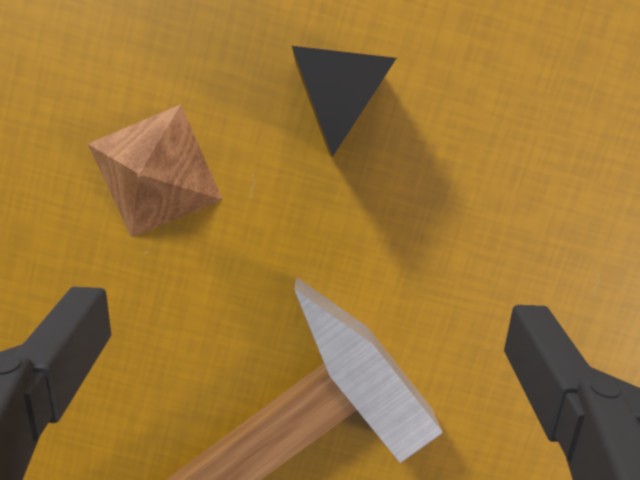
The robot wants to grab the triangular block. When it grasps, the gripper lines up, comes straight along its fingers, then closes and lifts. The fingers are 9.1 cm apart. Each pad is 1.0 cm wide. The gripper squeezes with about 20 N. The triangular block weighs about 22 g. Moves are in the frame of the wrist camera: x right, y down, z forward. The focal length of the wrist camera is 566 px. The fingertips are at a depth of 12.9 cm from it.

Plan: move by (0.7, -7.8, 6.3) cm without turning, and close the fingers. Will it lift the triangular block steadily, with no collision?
Yes.
